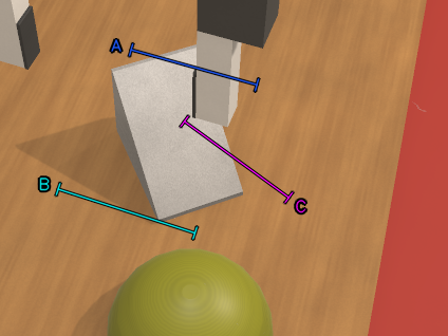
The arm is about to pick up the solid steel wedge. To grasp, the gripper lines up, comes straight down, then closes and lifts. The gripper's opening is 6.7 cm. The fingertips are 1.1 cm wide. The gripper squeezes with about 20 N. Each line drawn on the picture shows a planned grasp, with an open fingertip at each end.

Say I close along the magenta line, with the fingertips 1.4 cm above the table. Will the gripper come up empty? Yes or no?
Yes
